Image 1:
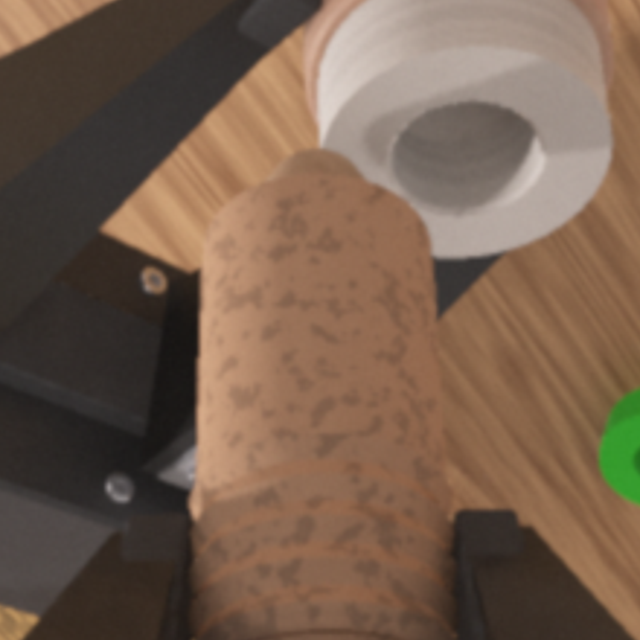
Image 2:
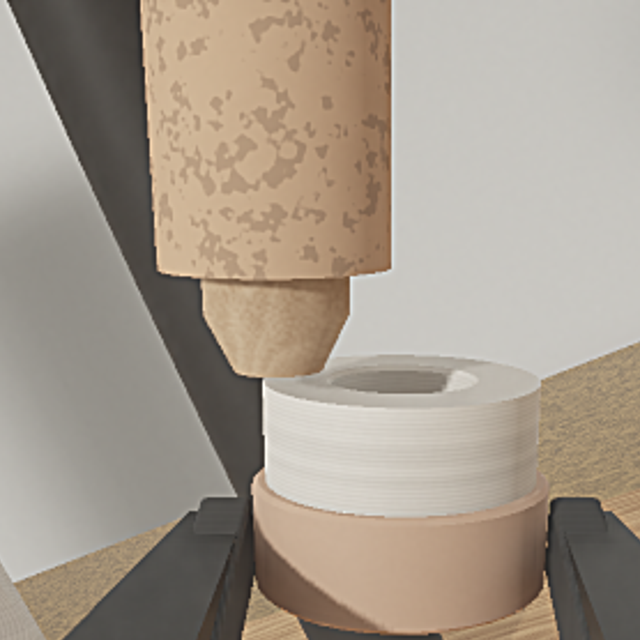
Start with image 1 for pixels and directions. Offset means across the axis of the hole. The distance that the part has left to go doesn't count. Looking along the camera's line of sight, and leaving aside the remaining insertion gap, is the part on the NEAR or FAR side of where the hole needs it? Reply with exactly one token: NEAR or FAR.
NEAR
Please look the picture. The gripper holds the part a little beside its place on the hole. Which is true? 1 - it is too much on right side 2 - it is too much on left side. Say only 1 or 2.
2
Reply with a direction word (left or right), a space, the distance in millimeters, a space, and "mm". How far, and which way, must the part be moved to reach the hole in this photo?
right 15.9 mm
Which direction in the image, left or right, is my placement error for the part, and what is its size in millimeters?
Left, 15.9 mm
